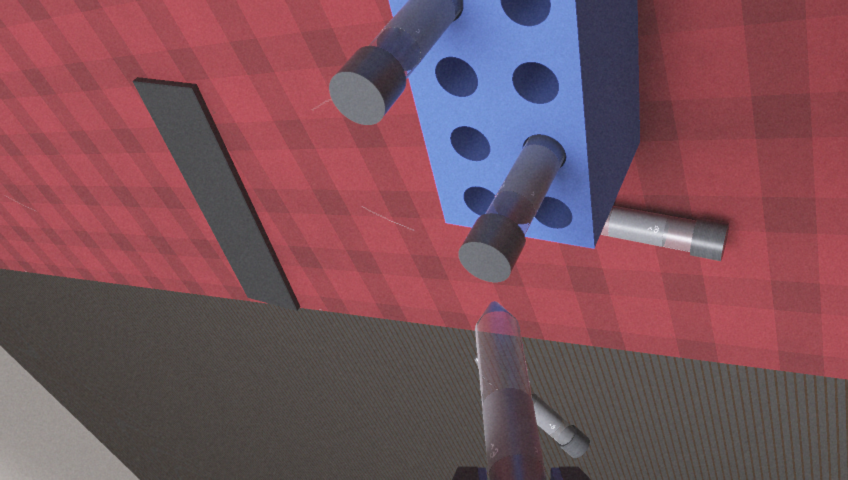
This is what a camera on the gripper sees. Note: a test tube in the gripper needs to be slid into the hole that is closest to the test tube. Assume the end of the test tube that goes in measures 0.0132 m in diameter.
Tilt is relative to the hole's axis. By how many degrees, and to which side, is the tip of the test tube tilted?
20° to the left

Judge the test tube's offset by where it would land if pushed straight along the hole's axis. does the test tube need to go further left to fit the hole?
no

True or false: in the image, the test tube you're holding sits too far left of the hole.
True

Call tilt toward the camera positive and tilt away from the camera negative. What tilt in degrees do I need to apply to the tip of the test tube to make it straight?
+24°

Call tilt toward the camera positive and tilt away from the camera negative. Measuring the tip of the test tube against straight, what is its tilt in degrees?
-24°

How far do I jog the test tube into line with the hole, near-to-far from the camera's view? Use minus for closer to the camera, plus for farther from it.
-1 mm

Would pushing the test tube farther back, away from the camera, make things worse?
Yes
